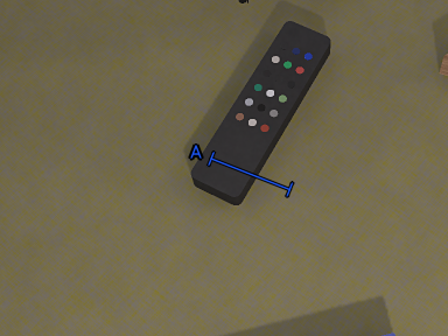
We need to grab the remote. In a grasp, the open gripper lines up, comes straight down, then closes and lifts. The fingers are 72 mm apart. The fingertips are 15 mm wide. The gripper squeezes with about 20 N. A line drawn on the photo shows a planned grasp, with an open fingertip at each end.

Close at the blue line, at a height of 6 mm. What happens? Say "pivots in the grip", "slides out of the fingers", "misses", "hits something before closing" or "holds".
hits something before closing
